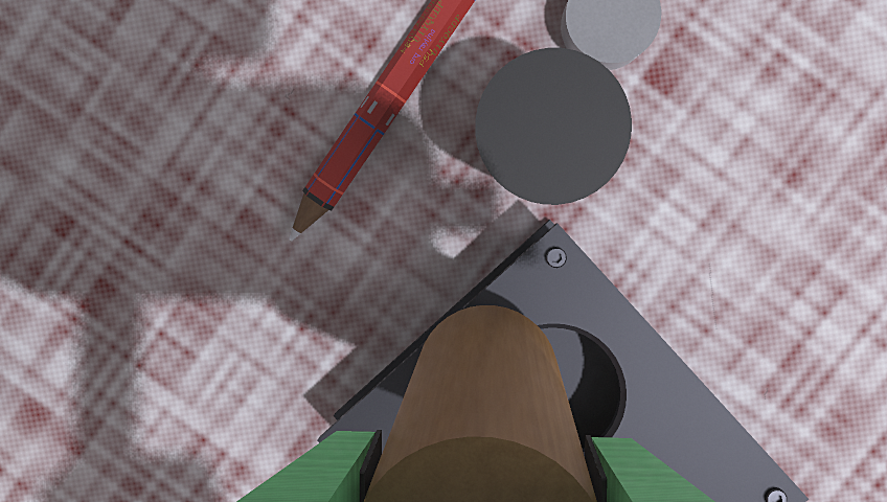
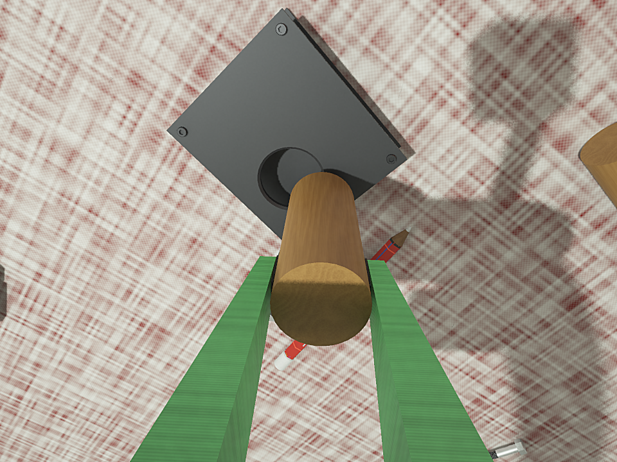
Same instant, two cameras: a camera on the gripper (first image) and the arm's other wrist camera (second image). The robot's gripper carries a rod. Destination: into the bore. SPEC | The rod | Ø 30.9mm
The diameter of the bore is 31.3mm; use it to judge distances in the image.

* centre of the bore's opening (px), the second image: (291, 180)
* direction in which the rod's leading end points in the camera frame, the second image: [0.03, -0.43, 0.90]
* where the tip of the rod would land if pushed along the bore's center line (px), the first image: (487, 363)
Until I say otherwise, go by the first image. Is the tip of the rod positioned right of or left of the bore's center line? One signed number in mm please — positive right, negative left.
-15.5
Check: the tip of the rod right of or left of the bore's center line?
left
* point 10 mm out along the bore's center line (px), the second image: (289, 187)
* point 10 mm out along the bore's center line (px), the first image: (557, 406)
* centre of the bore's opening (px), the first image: (553, 395)
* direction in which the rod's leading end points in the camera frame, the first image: [0.07, -0.12, 0.99]
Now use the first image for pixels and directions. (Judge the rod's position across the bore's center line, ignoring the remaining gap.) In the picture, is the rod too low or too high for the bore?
It's too high in the picture.
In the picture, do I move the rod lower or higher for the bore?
Move it lower in the picture.
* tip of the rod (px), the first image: (487, 374)
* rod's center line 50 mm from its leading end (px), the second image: (321, 253)
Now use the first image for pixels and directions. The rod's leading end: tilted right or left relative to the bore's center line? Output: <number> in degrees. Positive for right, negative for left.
1
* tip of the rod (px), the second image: (321, 202)
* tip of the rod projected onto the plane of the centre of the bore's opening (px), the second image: (322, 194)
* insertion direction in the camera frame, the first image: [0.05, -0.08, 1.00]
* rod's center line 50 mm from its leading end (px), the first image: (483, 458)
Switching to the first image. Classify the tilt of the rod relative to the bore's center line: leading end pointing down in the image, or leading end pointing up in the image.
up
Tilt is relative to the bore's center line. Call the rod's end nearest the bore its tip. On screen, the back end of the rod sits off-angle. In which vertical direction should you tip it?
Up
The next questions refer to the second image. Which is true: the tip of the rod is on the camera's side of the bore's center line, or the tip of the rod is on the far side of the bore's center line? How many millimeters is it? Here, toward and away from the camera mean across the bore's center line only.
far side, 5.3 mm
